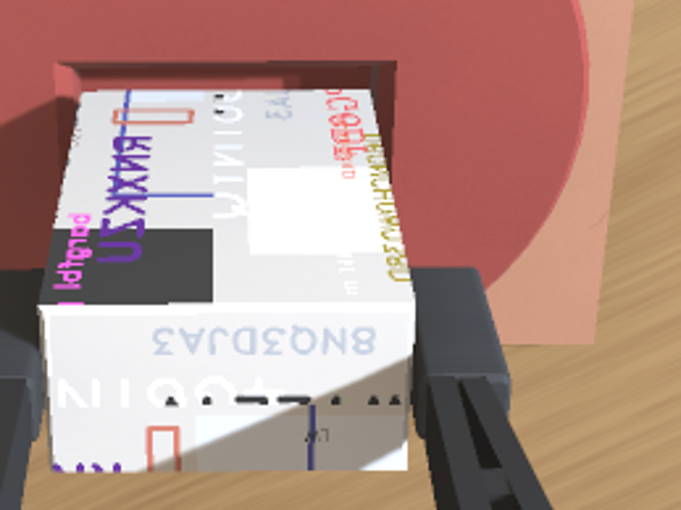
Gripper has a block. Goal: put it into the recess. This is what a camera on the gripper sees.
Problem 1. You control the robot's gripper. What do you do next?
It's lined up and straight, so guide it straight in.
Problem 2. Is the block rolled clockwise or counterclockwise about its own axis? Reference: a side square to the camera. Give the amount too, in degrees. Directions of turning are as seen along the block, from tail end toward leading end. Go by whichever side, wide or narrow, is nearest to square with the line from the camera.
0.0 degrees
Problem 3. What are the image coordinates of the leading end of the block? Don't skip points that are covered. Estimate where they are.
[225, 158]
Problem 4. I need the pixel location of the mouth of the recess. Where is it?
[225, 156]
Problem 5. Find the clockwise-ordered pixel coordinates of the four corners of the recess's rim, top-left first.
[70, 76], [380, 74], [373, 231], [78, 233]
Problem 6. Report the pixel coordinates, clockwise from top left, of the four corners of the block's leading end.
[87, 93], [364, 91], [359, 221], [93, 222]
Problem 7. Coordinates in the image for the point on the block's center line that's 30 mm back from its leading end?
[226, 325]
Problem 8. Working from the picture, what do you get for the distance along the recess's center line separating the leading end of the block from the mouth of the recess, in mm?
1 mm
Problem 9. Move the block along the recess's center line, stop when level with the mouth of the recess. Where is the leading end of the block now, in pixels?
[225, 152]
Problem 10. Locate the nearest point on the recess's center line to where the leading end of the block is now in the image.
[225, 161]
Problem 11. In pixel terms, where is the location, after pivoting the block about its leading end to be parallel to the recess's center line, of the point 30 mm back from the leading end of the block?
[227, 325]
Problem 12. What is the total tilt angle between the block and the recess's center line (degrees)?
0.1 degrees
